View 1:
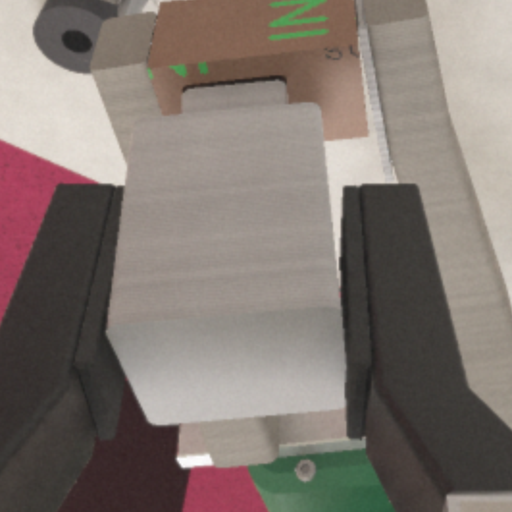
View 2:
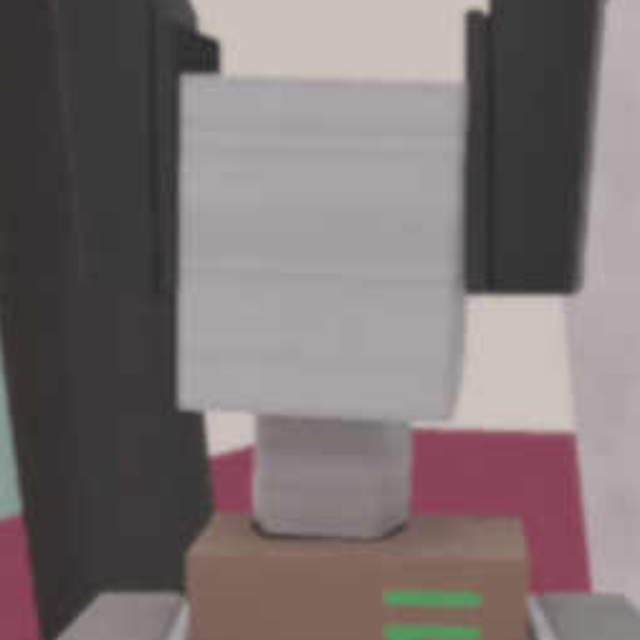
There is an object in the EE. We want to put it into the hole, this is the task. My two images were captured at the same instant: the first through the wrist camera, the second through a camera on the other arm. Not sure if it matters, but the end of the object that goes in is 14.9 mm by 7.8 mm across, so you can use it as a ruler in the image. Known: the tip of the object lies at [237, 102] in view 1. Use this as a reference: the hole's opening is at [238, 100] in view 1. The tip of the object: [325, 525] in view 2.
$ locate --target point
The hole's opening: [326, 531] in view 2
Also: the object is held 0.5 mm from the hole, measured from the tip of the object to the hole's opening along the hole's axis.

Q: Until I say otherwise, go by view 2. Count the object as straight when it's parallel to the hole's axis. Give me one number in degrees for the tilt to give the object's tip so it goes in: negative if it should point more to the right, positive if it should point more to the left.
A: -1.7°

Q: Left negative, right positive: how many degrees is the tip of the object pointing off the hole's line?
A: -1.7°

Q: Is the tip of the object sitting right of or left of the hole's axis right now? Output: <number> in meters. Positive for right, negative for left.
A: -0.0001

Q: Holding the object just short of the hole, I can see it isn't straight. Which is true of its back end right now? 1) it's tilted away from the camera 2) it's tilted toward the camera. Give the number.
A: 2

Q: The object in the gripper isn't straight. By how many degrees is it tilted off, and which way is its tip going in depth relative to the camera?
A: 3.4°, tip away from the camera

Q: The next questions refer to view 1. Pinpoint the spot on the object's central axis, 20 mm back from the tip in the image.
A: [237, 215]

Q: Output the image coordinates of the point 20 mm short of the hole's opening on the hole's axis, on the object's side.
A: [231, 207]

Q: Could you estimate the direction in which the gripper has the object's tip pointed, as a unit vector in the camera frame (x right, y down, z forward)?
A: [-0.06, -0.69, 0.72]

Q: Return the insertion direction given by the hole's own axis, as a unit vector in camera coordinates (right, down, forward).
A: [-0.01, -0.65, 0.76]

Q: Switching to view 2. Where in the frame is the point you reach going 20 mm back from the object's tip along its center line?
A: [331, 312]

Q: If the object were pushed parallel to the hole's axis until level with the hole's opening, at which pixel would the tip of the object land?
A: [325, 530]

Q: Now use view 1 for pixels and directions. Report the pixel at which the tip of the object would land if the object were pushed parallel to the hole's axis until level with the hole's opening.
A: [237, 100]

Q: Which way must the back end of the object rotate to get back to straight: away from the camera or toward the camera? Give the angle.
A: Toward the camera, 2.7°

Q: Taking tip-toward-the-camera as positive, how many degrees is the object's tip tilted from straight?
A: 2.7 degrees
